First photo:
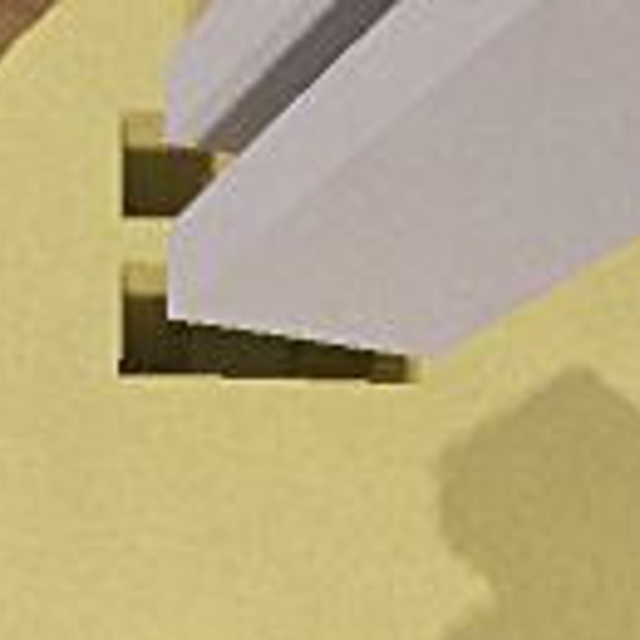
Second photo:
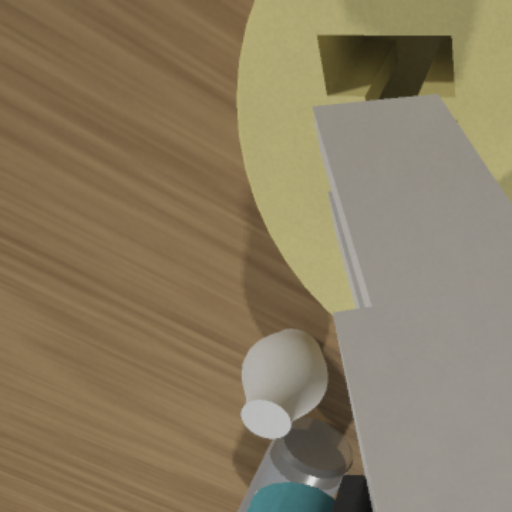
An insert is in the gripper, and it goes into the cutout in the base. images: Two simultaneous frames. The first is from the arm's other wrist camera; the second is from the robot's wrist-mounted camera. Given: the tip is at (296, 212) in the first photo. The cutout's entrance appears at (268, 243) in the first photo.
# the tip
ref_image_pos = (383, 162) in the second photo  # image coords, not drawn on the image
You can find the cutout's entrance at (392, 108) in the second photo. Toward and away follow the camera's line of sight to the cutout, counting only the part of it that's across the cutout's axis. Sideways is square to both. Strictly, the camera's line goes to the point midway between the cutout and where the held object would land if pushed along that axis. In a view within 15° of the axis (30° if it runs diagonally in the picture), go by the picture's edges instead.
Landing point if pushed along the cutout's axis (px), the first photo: (275, 288)
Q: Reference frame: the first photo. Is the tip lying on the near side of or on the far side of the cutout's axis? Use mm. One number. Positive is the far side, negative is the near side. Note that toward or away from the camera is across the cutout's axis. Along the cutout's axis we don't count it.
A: -4.0
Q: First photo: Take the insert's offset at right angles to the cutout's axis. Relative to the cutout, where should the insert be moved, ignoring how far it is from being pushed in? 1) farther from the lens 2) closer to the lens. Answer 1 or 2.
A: 1
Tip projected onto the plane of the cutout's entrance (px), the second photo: (397, 130)
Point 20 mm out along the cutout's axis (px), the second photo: (374, 146)
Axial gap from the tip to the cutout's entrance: 16.6 mm
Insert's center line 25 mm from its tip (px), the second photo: (407, 217)
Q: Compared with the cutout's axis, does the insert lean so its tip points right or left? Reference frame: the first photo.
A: Left
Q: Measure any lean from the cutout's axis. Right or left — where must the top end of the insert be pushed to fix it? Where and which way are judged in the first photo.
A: It must be pushed to the left.
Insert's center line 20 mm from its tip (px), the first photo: (419, 107)
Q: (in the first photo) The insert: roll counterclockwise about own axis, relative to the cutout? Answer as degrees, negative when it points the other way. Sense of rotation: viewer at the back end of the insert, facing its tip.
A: 0
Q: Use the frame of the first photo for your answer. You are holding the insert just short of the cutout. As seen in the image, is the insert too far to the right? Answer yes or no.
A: Yes
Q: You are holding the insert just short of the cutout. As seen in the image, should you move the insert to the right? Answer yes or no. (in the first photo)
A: No
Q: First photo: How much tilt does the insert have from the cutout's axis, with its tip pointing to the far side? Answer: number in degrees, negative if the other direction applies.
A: -6
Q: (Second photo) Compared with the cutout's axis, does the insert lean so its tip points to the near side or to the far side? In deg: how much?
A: 11° to the far side
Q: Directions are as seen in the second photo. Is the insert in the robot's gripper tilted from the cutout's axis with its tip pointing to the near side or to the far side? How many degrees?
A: 11° to the far side
